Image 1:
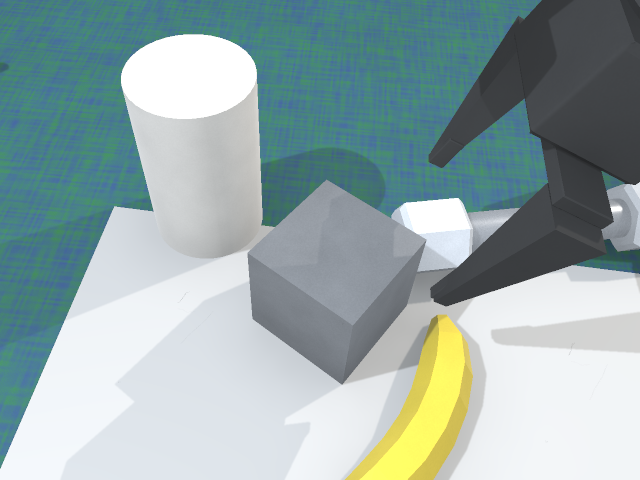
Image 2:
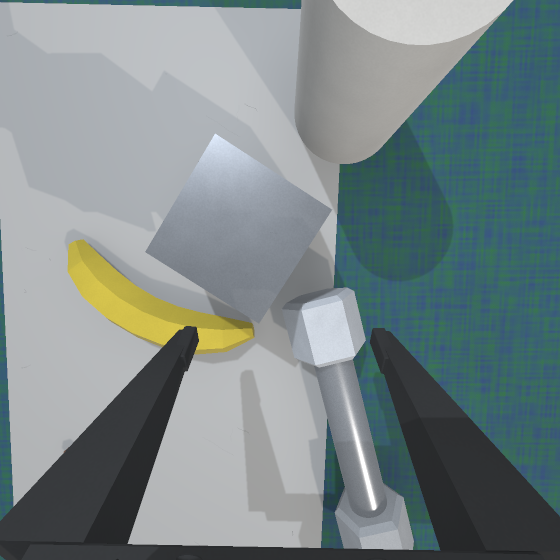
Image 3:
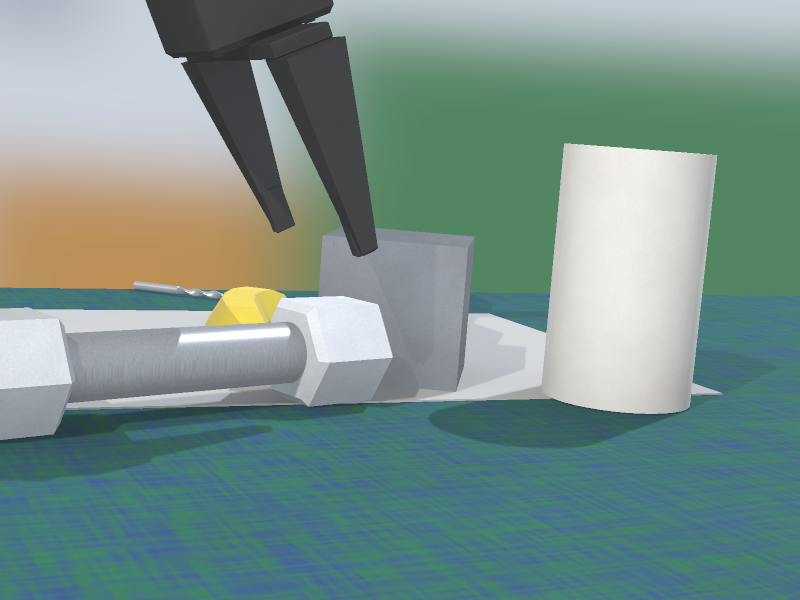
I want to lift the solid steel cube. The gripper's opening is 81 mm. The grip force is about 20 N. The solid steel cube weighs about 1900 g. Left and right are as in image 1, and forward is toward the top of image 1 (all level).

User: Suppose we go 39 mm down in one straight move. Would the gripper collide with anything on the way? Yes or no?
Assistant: Yes
